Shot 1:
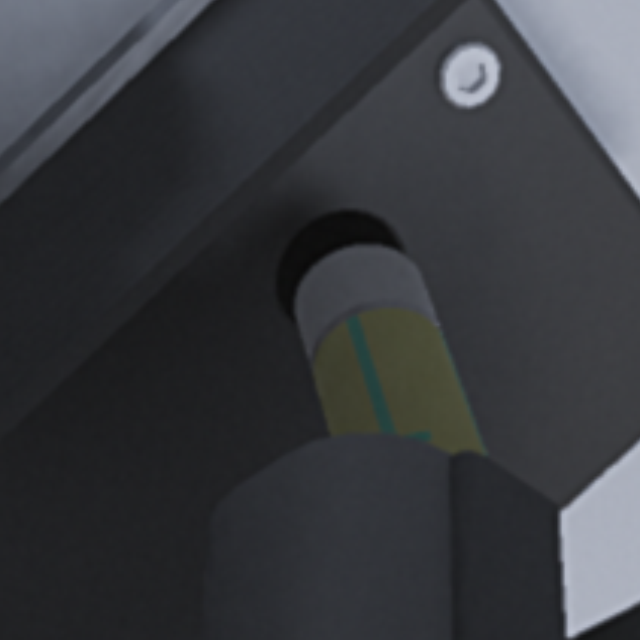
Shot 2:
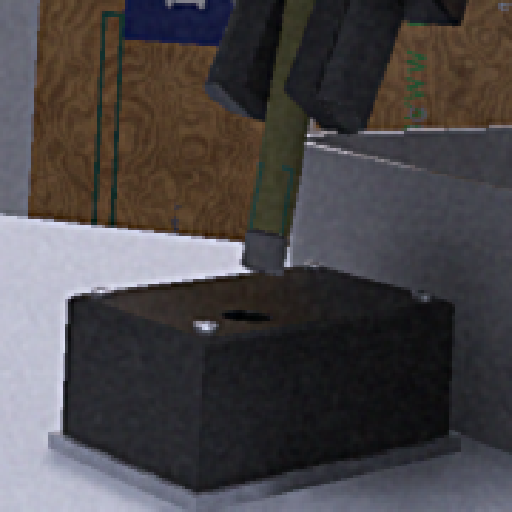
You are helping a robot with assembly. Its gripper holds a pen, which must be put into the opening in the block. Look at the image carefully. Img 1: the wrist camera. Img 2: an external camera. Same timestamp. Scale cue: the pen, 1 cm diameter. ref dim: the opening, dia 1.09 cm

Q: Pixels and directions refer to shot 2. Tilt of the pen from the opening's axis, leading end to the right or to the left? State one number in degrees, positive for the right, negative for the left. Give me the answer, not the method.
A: -7
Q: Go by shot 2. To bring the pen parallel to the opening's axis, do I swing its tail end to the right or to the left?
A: left
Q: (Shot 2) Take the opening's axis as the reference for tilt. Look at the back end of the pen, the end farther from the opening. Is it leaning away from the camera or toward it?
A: Away
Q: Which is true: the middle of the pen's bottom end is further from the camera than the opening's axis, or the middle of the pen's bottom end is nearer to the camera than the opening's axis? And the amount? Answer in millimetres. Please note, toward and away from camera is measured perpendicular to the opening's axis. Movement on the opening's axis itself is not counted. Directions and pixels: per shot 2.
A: nearer, 2.9 mm
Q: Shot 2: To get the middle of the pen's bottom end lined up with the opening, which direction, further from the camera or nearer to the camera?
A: further
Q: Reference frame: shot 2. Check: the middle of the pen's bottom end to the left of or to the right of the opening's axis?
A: right
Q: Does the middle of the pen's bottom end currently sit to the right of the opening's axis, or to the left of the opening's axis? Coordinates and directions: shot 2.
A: right
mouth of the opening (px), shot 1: [341, 276]
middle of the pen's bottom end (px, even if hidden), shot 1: [357, 292]
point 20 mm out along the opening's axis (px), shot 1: [433, 377]
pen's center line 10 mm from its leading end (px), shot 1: [384, 373]
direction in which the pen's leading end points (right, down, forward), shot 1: [-0.21, -0.71, 0.67]
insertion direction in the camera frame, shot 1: [-0.37, -0.52, 0.77]
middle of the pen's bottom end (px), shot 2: [261, 272]
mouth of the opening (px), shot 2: [246, 316]
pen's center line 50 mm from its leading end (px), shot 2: [299, 52]
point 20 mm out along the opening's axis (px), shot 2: [251, 226]
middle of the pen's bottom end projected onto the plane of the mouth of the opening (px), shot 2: [259, 320]
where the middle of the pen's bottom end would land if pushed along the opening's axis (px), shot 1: [312, 243]
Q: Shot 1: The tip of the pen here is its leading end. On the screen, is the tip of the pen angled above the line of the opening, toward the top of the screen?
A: Yes
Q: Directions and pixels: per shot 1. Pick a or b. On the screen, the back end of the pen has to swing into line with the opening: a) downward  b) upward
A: b
